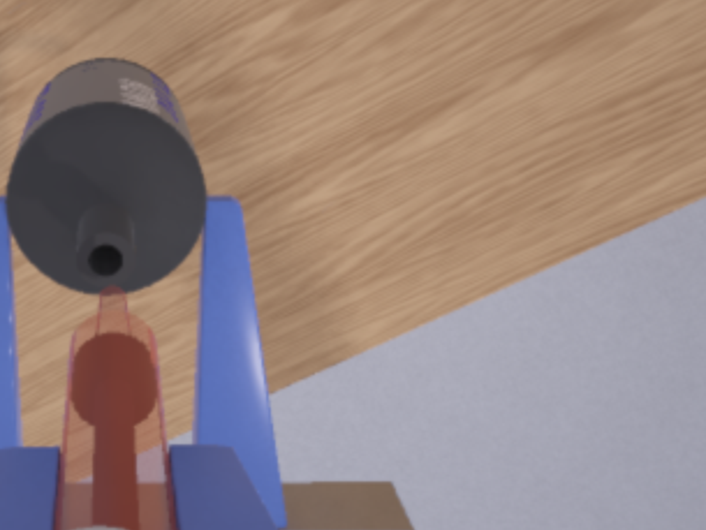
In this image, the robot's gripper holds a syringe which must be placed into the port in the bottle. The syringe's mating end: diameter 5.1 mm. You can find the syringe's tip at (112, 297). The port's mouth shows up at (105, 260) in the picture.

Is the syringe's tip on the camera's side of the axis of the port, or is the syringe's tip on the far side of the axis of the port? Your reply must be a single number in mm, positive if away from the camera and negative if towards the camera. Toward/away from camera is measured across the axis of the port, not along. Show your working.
Tip at (112, 297), port at (105, 260)
Gap along the axis ≈ 7.0 mm
Pushed straight in, it lands at (112, 277)
Its miss has a component of 17.2 px away from the camera
Scale that way ≈ 5.71 px/mm
Offset = 17.2 / 5.71 = 3.0 mm
Answer: 3.0
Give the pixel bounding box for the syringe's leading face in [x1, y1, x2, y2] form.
[99, 285, 126, 309]
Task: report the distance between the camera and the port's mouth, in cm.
13.3 cm
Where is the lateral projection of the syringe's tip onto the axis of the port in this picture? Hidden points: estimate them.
(105, 279)
